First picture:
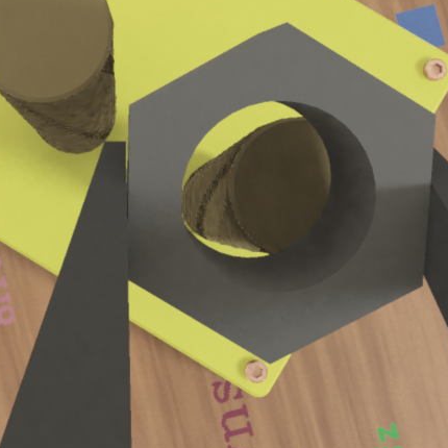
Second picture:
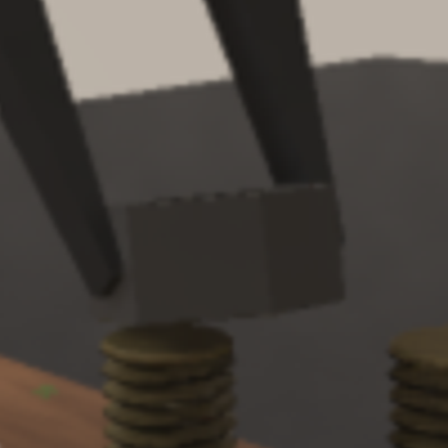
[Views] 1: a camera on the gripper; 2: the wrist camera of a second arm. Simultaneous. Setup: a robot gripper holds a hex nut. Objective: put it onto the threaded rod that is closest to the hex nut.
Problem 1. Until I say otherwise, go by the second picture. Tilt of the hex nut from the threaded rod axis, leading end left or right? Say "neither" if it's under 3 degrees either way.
right

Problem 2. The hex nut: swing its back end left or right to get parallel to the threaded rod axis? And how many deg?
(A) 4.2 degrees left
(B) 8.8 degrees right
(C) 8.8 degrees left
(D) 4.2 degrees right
D

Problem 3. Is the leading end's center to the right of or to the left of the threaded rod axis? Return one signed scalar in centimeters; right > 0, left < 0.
0.7

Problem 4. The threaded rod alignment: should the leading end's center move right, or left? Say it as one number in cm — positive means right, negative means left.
-0.7

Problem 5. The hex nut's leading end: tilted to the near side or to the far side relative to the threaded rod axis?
near side

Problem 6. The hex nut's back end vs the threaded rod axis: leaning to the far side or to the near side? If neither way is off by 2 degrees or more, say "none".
far side

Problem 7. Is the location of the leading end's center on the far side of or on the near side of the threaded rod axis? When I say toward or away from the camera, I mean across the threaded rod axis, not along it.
far side

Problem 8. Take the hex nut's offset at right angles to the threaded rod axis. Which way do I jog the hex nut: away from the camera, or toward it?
toward

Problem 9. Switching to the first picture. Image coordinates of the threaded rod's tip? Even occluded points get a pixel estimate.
(301, 187)

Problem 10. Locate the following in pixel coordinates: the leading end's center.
(250, 179)

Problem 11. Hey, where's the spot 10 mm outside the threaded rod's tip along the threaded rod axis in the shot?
(322, 183)

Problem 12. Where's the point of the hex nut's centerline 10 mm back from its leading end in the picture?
(265, 189)

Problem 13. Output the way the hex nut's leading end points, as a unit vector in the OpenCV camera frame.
[0.02, -0.13, 0.99]

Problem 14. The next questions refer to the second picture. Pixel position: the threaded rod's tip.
(167, 337)

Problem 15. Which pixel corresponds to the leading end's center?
(215, 310)

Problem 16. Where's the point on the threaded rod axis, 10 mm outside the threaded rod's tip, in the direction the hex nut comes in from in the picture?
(165, 271)

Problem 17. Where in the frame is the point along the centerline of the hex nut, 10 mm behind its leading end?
(209, 243)

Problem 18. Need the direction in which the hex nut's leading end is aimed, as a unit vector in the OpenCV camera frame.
[0.11, 0.99, 0.04]

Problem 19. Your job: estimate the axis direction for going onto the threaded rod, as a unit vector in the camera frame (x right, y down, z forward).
[0.07, 0.97, 0.21]

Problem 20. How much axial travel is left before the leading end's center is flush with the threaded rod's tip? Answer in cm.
0.3 cm

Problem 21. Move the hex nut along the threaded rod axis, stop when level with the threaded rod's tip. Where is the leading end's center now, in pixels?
(216, 333)

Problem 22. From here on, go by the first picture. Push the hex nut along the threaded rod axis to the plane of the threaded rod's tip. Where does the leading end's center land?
(245, 180)

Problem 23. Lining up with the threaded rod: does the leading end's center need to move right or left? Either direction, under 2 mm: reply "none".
right

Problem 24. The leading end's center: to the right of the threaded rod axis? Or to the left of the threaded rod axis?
left
